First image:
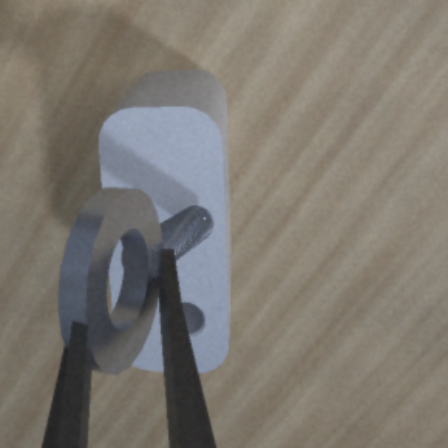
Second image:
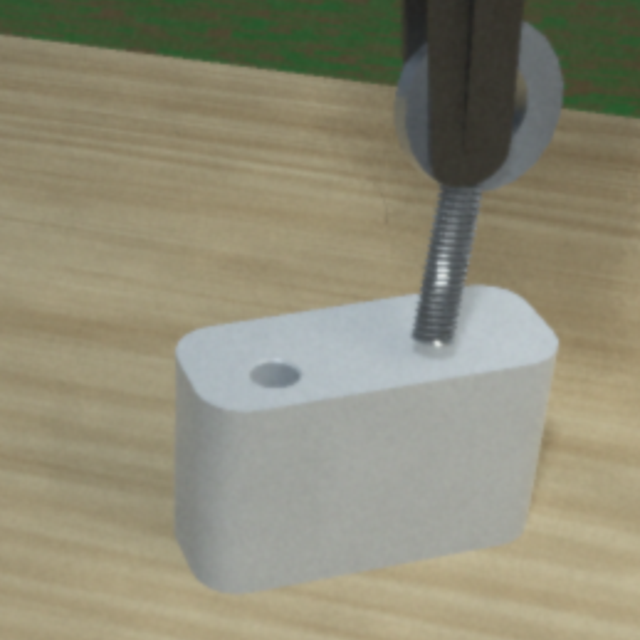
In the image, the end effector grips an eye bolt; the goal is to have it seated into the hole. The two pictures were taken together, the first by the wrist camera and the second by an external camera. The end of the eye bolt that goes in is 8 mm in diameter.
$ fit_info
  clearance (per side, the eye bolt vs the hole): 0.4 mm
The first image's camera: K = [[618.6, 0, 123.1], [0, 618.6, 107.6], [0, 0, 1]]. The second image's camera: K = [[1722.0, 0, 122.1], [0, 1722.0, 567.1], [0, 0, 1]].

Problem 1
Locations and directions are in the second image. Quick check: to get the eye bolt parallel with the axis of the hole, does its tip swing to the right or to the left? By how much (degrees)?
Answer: right, 4.9°
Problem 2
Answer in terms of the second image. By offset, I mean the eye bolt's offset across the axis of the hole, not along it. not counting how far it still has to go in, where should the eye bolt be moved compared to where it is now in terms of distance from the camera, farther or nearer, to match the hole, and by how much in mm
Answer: nearer, 7.5 mm
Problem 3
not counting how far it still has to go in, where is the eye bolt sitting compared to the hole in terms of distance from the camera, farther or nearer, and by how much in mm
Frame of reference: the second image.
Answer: farther, 7.5 mm
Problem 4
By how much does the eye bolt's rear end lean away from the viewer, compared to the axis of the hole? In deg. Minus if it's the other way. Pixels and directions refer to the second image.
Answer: 18.3
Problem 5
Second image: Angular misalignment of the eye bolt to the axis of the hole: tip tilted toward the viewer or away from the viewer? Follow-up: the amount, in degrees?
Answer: toward, 18.3°
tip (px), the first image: x=197, y=222
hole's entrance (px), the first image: x=185, y=319
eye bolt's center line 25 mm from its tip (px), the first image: x=154, y=250
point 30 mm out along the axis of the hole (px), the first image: x=172, y=407
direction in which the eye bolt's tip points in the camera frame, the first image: [0.43, -0.05, 0.90]
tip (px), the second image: x=431, y=340
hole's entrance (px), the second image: x=274, y=373
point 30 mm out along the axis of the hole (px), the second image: x=282, y=222
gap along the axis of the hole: 4.4 mm
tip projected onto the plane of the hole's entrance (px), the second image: x=429, y=361
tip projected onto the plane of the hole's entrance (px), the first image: x=198, y=214
